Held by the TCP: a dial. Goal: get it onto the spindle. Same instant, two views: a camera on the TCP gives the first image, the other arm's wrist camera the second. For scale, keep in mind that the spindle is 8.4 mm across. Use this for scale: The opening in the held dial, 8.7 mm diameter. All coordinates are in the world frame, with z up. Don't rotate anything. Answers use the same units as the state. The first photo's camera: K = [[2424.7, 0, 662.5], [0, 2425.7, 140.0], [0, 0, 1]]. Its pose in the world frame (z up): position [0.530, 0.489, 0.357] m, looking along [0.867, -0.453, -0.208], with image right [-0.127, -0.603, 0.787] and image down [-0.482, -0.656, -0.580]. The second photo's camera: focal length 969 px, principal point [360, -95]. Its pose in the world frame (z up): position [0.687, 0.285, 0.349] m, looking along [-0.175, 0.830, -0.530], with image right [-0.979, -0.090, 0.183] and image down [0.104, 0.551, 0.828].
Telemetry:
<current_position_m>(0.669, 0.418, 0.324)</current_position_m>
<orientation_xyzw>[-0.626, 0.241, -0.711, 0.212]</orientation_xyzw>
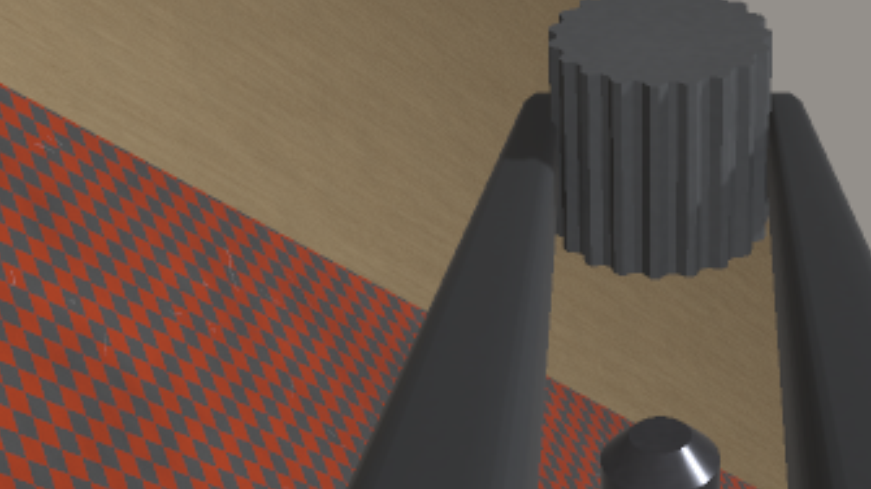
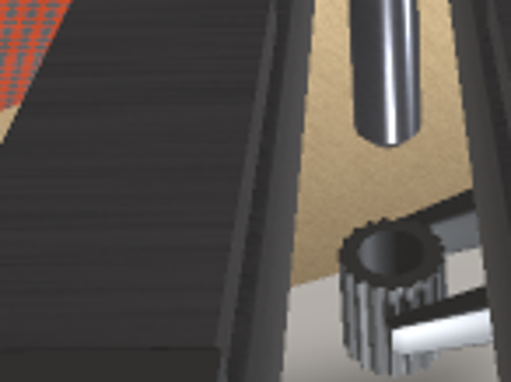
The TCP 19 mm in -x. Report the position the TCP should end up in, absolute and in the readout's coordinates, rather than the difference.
(0.650, 0.418, 0.324)
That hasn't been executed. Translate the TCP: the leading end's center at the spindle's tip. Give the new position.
(0.669, 0.404, 0.314)
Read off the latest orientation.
[-0.626, 0.241, -0.711, 0.212]
